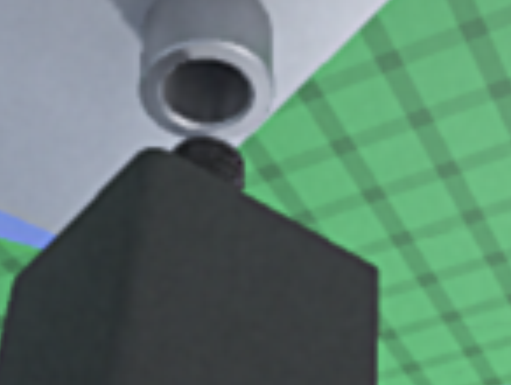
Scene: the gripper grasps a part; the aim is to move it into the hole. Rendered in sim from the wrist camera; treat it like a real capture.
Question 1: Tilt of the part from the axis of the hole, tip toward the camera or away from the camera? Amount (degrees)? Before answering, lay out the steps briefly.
If it were straight, the part would be seen about 46° from end-on
It's seen about 46° from end-on
Its tail end leans 46 - 46 = 0°
Final answer: 0°
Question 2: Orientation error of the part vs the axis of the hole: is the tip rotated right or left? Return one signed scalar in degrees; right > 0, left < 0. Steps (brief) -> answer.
Tip at [206, 162]
30 mm back along its center line: [181, 362]
If it were straight, that would be at [203, 362]
The difference has a component of 22.1 px left
At about 9.24 px/mm, that's 22.1 / 9.24 = 2.4 mm
Its tail end leans asin(2.4 / 30) = 5° that way, so its tip points right
Final answer: +5
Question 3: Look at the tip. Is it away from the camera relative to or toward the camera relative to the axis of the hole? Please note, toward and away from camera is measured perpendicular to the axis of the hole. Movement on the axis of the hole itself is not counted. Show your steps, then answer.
Tip at [206, 162], hole at [206, 95]
Gap along the axis ≈ 4.0 mm
Pushed straight in, it lands at [207, 139]
Its miss has a component of 43.9 px away from the camera
Scale that way ≈ 5.93 px/mm
Offset = 43.9 / 5.93 = 7.4 mm
Final answer: away
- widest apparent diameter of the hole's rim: 88 px
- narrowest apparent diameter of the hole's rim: 66 px
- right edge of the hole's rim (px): [250, 96]
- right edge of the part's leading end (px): [245, 165]
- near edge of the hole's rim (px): [206, 61]
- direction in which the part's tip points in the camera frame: [0.08, -0.80, 0.60]
